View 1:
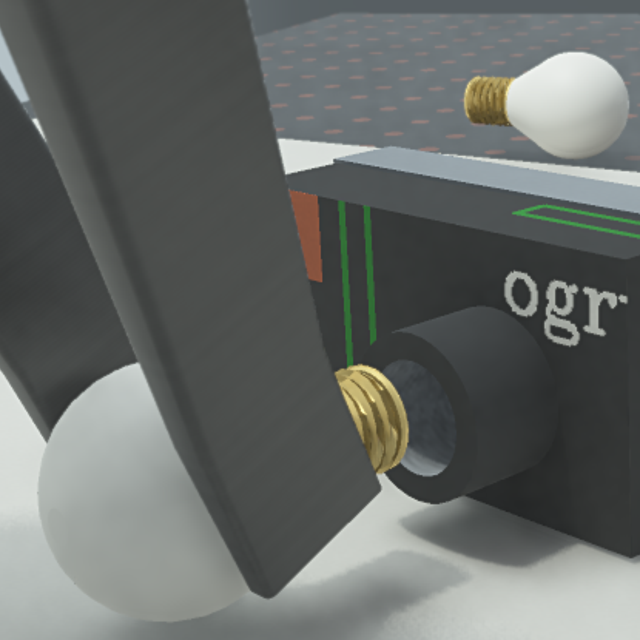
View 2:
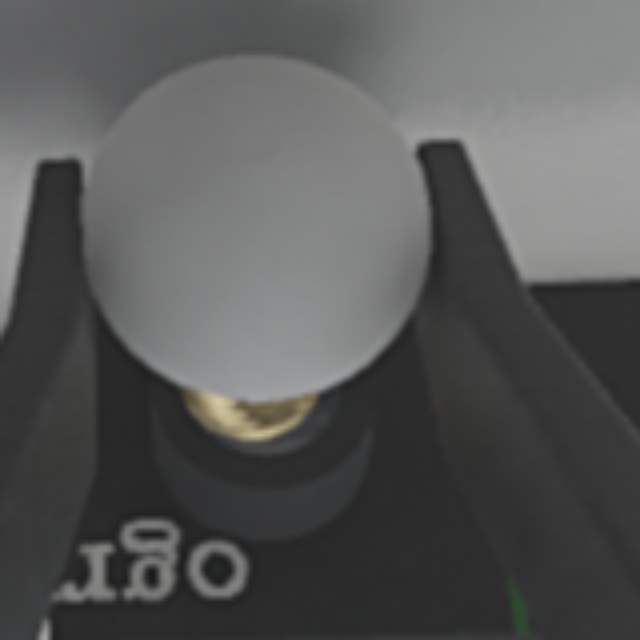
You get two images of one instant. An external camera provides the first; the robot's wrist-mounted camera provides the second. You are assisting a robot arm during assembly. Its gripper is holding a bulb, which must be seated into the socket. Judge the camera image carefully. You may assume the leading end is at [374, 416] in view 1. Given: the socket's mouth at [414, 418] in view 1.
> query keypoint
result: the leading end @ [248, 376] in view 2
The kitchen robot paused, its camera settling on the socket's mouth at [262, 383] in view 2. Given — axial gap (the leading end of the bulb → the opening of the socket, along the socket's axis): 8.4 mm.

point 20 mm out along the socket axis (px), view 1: [295, 460]
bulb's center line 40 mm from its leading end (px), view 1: [105, 510]
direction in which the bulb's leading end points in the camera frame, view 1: [0.76, -0.17, 0.63]
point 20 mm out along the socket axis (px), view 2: [266, 297]
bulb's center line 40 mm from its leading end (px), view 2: [255, 178]
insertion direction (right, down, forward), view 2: [0.12, 0.52, 0.85]
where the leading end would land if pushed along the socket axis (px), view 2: [247, 410]
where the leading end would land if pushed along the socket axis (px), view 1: [422, 399]
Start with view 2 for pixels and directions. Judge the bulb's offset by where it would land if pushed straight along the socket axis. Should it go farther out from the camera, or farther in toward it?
Farther out from the camera, 3 mm.
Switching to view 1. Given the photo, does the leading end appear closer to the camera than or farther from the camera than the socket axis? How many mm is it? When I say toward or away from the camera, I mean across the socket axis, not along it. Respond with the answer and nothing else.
closer, 3 mm
